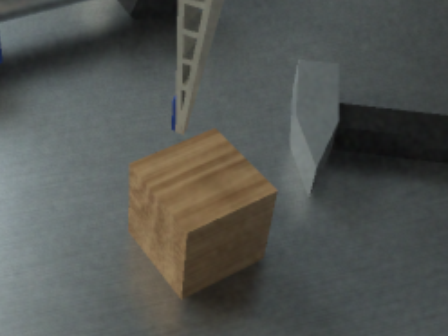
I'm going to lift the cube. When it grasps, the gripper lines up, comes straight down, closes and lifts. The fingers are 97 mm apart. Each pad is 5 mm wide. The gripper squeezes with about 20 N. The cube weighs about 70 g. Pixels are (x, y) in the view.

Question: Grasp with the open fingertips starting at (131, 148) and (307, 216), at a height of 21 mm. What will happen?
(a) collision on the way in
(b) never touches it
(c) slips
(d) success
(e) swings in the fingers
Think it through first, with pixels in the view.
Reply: Way in: clear.
The fingers overlap it by 27 mm from their tips.
They meet a corner or a slope.
That's too steep for friction to hold.
Answer: c
